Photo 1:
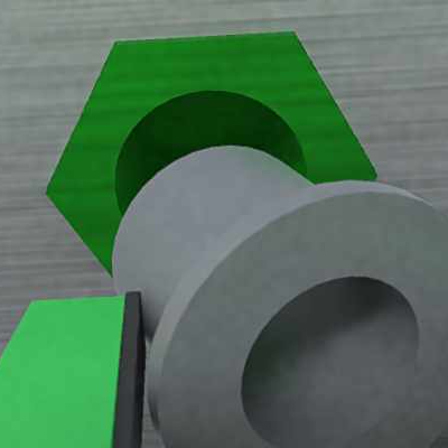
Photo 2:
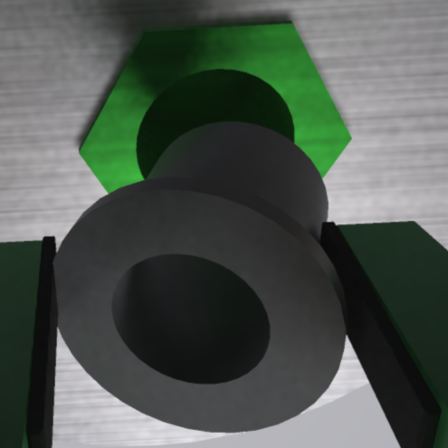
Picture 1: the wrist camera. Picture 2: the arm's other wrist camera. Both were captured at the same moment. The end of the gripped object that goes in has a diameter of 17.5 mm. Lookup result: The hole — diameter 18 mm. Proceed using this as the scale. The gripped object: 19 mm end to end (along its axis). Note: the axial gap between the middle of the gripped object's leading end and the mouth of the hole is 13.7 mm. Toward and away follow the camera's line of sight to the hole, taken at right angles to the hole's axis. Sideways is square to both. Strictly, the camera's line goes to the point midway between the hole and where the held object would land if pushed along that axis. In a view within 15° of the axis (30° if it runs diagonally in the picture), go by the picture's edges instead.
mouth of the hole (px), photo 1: [211, 184]
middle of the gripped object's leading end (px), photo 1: [216, 251]
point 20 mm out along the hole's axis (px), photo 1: [220, 290]
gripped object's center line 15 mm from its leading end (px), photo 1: [302, 338]
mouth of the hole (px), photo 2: [215, 145]
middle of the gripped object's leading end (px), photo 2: [235, 204]
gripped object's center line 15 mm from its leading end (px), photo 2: [200, 292]
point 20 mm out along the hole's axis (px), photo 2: [247, 236]
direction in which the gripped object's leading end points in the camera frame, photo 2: [0.34, -0.53, 0.78]
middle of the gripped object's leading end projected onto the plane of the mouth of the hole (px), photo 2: [215, 146]
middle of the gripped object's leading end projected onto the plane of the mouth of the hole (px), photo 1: [210, 183]
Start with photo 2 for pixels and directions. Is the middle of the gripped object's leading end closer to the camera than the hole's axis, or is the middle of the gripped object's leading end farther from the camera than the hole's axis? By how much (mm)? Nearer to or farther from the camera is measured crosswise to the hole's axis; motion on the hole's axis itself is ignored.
0 mm
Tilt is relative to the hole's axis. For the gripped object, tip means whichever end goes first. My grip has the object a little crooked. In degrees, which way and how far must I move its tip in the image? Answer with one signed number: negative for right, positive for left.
20°
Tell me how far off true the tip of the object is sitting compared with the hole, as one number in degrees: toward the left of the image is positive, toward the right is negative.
-20°
